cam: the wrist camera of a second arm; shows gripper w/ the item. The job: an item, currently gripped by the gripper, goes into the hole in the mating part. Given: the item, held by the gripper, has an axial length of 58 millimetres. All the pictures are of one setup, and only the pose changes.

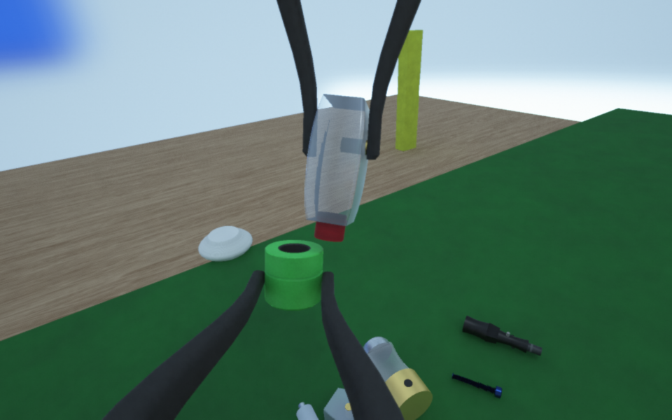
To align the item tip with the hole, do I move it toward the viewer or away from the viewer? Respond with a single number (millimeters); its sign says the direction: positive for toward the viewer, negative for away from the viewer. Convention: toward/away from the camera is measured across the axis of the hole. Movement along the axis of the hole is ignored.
-2.3
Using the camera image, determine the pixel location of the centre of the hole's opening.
(294, 247)

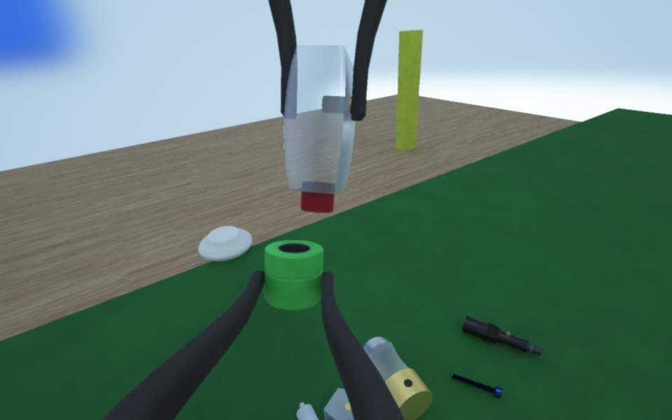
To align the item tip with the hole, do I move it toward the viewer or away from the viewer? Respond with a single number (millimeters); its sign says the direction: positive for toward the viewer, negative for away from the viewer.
-13.0
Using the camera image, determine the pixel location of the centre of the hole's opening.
(294, 247)

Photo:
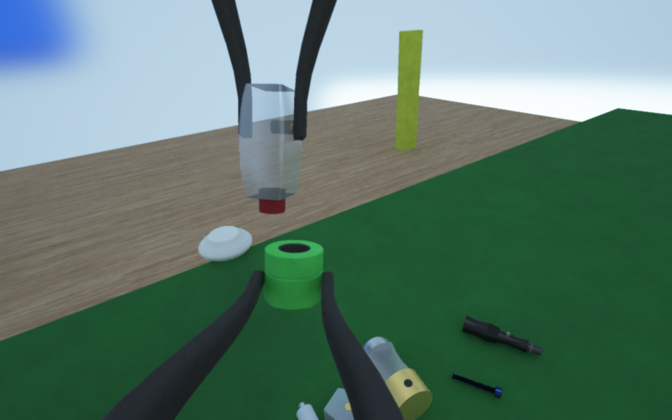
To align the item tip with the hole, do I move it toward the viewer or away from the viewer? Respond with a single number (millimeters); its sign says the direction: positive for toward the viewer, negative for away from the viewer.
+23.2
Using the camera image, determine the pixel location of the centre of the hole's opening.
(294, 247)

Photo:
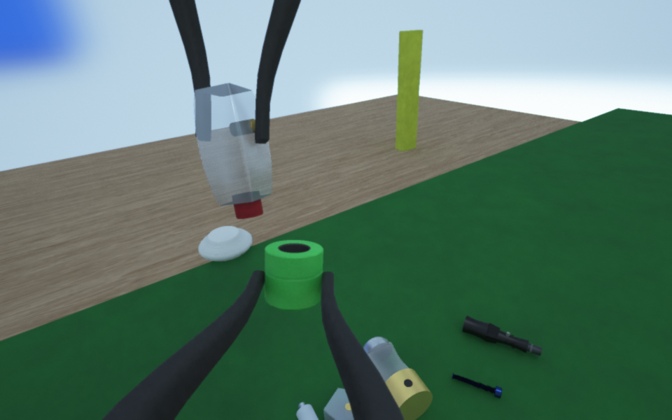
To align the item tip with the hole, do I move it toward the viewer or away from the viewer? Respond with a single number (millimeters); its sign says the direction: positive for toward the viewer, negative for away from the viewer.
+19.5
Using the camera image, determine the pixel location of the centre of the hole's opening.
(294, 247)

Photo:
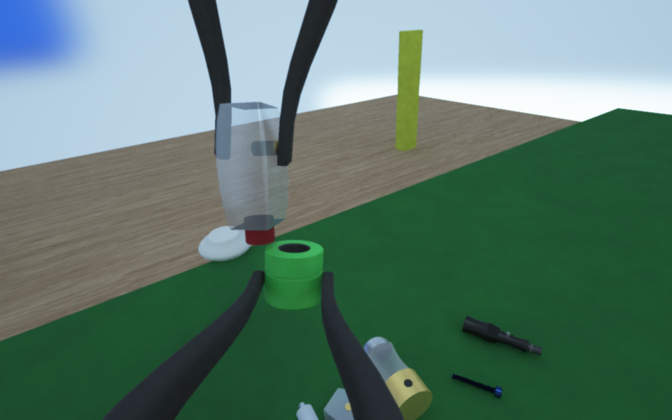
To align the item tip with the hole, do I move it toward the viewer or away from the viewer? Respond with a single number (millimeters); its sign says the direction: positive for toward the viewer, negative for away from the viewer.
+5.2
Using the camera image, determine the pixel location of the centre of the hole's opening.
(294, 247)

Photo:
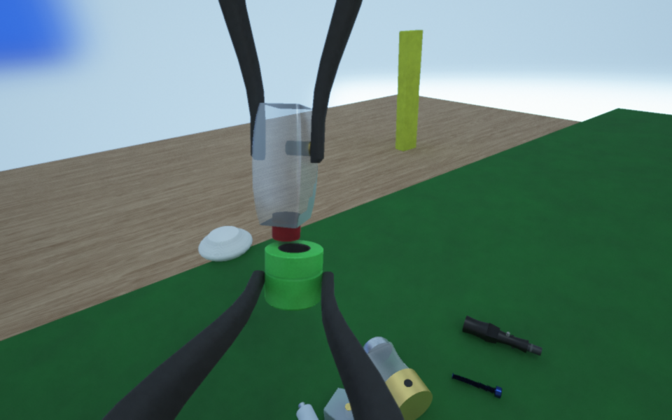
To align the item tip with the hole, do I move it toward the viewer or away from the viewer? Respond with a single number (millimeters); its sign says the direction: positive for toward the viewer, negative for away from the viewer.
+8.2
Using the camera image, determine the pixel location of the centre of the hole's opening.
(294, 247)

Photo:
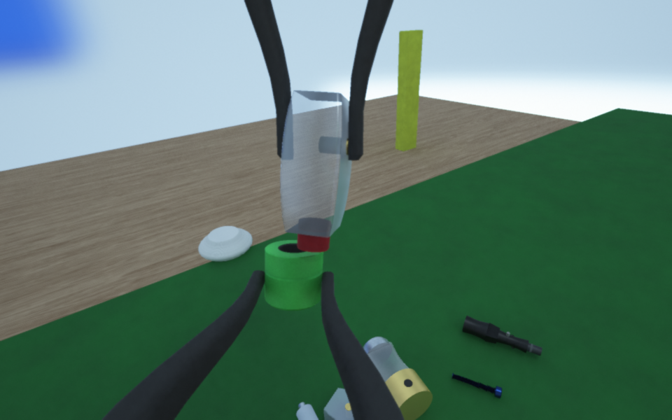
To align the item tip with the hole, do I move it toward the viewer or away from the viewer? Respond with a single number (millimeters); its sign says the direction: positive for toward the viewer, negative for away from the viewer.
-13.6
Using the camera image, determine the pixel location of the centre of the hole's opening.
(294, 247)

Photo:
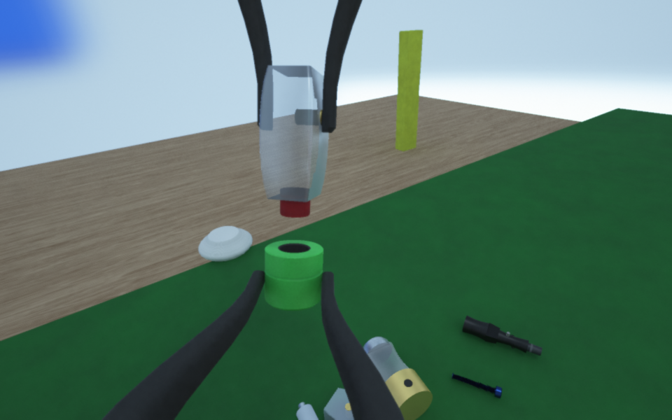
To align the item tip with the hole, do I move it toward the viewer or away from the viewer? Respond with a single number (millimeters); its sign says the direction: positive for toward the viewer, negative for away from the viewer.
0.0
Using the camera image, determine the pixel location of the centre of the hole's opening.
(294, 247)
